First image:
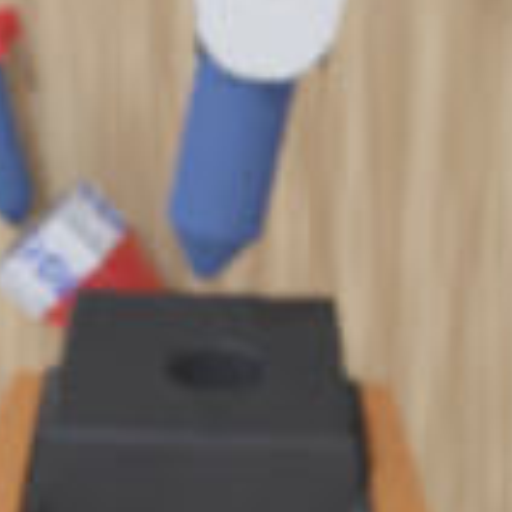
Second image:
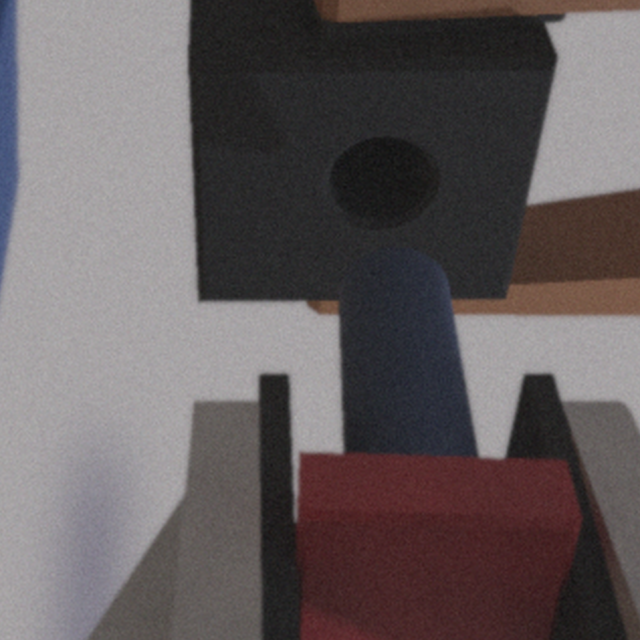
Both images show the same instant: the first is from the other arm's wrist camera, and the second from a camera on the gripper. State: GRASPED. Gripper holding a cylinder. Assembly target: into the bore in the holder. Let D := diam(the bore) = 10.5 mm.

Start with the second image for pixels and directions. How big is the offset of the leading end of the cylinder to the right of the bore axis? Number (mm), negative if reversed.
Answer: -0.3

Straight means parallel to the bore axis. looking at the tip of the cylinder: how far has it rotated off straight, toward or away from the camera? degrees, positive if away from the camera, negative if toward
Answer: +10°

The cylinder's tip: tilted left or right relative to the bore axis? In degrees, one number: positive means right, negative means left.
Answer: 1

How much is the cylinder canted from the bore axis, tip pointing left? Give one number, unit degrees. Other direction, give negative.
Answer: -1

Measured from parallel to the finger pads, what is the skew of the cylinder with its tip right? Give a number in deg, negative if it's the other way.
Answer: 3

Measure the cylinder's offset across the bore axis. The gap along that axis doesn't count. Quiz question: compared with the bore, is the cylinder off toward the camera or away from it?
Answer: Away from it

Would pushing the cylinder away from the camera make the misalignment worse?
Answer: Yes
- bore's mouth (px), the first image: (216, 364)
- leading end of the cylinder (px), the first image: (203, 277)
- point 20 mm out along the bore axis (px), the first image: (223, 184)
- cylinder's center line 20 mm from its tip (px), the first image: (243, 88)
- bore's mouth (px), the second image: (380, 184)
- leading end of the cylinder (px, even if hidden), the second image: (389, 260)
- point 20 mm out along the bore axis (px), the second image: (402, 319)
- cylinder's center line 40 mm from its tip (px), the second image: (421, 563)
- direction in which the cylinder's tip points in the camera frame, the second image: [0.05, -0.58, 0.81]
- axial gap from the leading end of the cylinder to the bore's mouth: 9.9 mm
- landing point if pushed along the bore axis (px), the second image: (380, 197)
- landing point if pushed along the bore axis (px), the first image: (200, 364)
